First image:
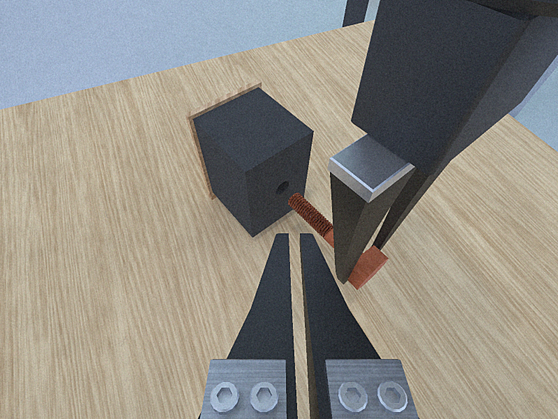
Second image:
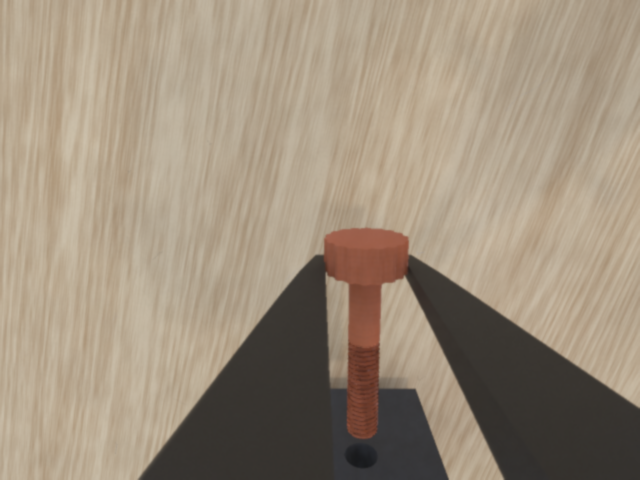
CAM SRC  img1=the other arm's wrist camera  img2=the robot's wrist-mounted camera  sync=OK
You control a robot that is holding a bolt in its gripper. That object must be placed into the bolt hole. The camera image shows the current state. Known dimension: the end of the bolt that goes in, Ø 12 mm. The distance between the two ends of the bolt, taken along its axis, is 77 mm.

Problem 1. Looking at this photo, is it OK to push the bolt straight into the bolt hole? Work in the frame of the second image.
Yes. It's lined up and straight, so guide it straight in.
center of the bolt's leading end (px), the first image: [293, 198]
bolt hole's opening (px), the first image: [282, 187]
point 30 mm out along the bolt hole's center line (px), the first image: [309, 213]
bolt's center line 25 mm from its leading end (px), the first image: [316, 220]
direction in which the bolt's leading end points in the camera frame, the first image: [-0.65, -0.65, 0.41]
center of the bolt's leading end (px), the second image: [362, 428]
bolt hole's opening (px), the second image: [361, 455]
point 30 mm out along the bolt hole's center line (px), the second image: [363, 389]
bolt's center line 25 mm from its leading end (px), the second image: [363, 372]
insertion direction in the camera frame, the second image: [0.00, 0.96, 0.26]
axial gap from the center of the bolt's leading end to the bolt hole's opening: 12.5 mm
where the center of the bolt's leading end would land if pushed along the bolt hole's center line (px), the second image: [361, 455]
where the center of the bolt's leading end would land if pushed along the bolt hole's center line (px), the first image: [282, 187]
